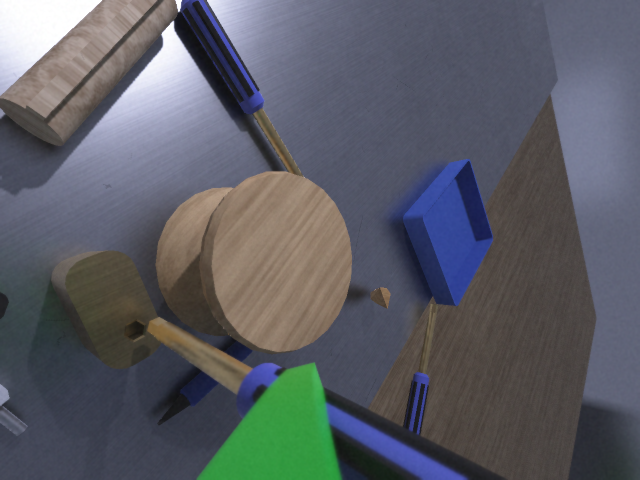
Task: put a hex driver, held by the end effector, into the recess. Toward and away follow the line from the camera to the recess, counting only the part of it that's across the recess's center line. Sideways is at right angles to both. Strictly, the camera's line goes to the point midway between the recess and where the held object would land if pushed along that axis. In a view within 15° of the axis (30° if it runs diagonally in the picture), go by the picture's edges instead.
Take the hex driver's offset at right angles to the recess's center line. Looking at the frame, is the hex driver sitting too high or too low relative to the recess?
Too high
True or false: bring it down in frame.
True
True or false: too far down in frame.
False
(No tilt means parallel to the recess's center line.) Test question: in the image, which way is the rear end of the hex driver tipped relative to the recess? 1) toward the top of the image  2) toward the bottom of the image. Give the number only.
2
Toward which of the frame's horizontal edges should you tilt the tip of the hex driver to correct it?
Toward the bottom edge
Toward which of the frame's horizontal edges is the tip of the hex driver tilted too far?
Toward the top edge
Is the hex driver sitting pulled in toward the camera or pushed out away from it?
Pushed out away from the camera, 2.7 mm.
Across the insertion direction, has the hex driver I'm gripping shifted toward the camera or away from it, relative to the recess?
It has shifted away from the camera.
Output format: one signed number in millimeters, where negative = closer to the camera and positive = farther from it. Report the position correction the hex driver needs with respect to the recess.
-2.7
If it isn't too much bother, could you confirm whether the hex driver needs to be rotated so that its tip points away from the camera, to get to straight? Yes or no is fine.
Yes
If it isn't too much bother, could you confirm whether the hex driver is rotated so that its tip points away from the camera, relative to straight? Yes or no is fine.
No
